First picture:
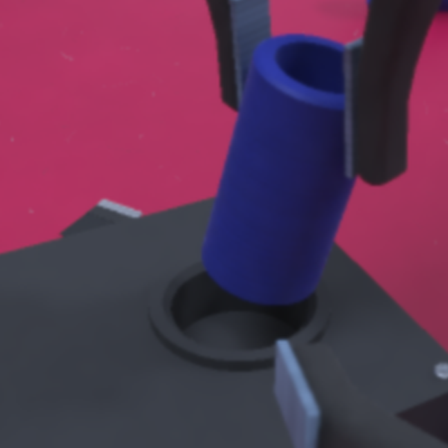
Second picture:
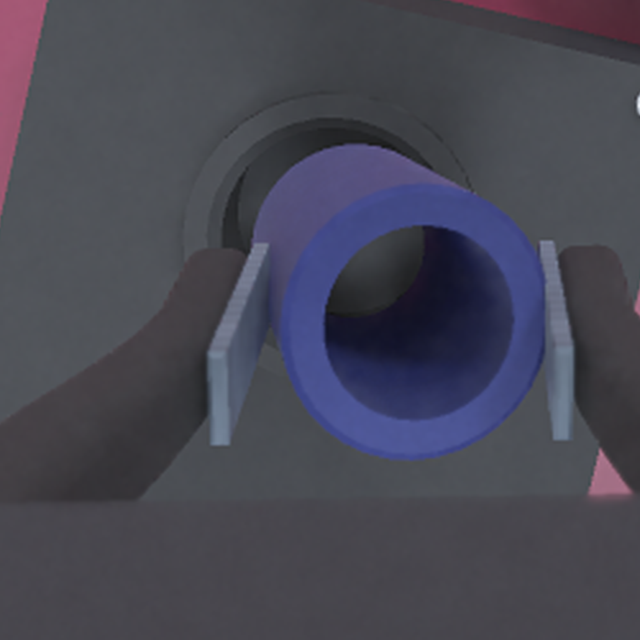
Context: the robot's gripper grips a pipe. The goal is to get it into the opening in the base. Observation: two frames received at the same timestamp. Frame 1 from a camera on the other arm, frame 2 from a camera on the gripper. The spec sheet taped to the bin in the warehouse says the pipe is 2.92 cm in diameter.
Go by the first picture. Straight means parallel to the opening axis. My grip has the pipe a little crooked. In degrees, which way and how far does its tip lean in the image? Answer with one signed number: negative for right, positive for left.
13°
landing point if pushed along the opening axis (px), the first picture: (260, 304)
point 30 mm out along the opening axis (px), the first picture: (240, 197)
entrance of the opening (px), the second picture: (331, 240)
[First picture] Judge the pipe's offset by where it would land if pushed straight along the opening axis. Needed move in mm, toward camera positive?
-1.6 mm
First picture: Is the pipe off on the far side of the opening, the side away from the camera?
No
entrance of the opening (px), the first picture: (239, 299)
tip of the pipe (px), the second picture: (354, 245)
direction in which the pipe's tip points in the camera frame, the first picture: [-0.18, 0.80, 0.57]
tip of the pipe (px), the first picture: (261, 262)
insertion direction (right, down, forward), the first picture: [0.04, 0.87, 0.50]
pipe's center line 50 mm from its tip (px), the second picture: (412, 313)
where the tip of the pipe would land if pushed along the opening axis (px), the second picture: (361, 222)
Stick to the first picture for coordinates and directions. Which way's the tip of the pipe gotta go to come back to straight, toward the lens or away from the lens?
Toward
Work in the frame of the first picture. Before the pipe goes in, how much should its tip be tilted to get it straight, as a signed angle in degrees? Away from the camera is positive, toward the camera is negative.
-5°
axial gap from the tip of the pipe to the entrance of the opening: 12.8 mm
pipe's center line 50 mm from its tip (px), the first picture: (316, 85)
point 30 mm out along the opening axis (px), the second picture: (309, 302)
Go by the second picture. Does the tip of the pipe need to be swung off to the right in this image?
Yes.
